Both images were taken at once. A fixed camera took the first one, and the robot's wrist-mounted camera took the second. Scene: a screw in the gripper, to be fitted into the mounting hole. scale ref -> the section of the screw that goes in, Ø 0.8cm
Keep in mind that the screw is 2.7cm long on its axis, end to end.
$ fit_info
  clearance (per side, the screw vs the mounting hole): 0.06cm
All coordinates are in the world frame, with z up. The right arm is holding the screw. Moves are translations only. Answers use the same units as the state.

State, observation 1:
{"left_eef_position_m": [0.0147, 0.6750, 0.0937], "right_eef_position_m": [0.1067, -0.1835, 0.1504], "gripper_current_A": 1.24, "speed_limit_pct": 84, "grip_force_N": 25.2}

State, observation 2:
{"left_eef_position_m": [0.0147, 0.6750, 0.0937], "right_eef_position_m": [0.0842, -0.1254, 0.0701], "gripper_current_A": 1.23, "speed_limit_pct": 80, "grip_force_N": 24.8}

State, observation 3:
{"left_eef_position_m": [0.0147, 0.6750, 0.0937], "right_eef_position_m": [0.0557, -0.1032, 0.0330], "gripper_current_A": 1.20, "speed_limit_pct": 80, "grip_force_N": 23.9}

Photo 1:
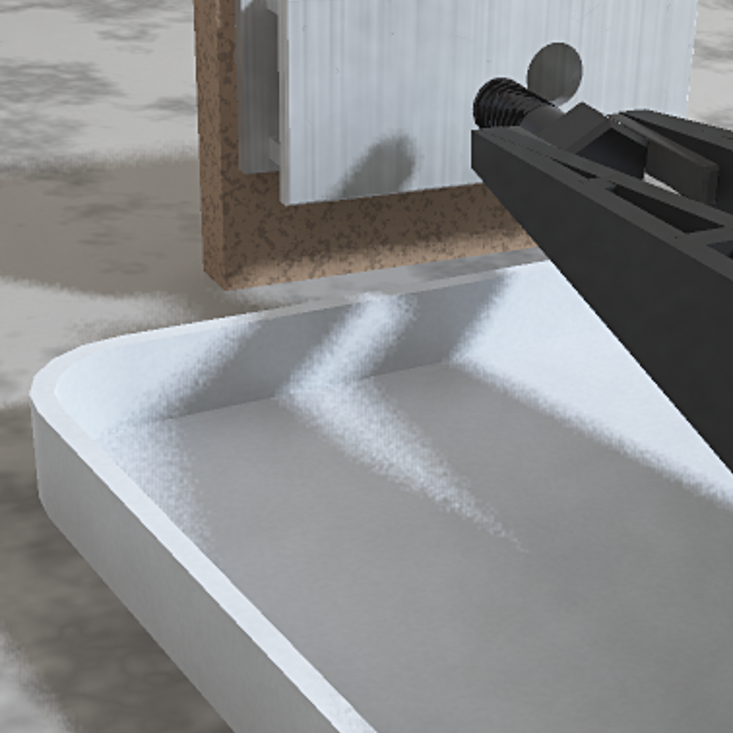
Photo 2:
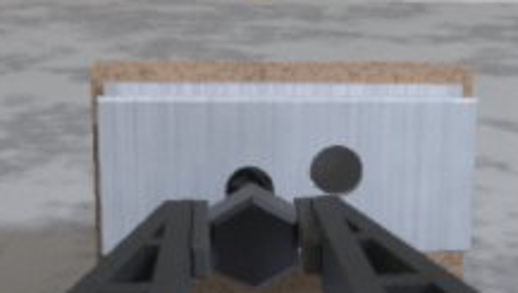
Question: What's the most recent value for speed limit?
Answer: 80%
